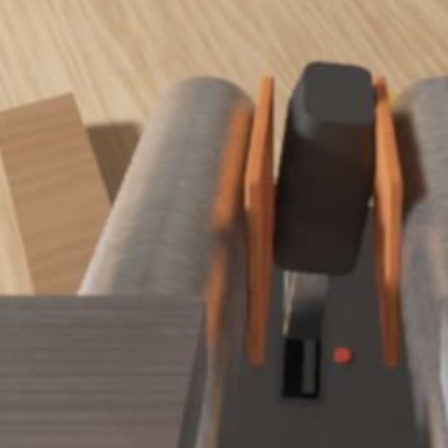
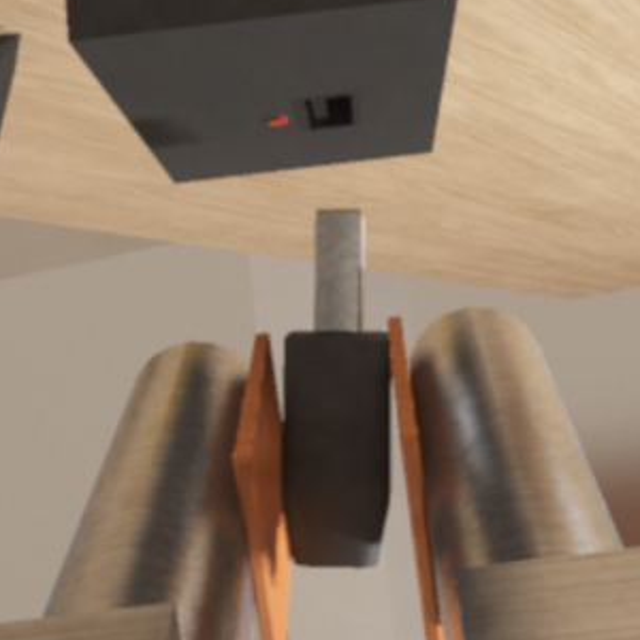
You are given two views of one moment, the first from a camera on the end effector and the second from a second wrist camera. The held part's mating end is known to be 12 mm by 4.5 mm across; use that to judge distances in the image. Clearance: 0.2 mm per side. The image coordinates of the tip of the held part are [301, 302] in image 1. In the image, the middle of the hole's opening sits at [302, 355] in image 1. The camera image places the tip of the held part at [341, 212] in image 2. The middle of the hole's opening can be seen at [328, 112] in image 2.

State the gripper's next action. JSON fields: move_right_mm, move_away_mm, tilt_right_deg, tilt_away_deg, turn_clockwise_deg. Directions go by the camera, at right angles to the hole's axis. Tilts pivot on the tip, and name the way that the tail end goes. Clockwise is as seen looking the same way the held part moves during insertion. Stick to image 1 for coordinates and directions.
{"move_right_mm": 0.0, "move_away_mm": -0.7, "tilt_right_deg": -8, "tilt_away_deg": -6, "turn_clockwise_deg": 1}
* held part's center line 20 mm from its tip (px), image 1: [322, 184]
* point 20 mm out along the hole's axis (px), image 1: [300, 259]
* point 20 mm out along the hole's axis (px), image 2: [351, 305]
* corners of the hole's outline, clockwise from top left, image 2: [301, 100], [351, 94], [353, 124], [307, 129]
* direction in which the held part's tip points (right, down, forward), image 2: [0.01, -0.99, 0.12]
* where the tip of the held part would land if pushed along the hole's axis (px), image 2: [329, 114]
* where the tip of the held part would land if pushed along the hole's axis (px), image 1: [302, 351]
